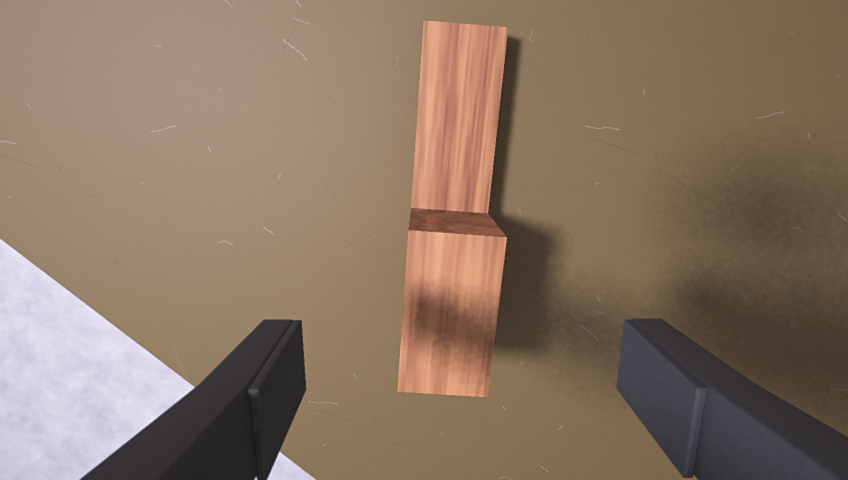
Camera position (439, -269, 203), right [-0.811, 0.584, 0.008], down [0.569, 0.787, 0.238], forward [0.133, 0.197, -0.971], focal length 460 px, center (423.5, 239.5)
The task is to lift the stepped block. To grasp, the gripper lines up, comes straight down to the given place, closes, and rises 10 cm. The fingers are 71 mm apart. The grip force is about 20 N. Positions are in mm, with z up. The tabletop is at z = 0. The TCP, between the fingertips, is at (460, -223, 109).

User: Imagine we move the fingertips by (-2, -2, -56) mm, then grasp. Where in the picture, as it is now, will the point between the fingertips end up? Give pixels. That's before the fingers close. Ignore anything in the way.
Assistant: (449, 267)

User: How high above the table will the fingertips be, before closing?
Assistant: 53 mm

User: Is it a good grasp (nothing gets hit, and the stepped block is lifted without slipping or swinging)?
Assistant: Yes.

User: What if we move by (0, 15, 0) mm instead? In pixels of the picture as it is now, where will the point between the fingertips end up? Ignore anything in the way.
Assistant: (499, 402)

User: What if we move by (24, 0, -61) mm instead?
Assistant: (392, 309)

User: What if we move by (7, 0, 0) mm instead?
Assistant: (436, 371)

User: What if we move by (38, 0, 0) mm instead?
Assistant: (329, 441)
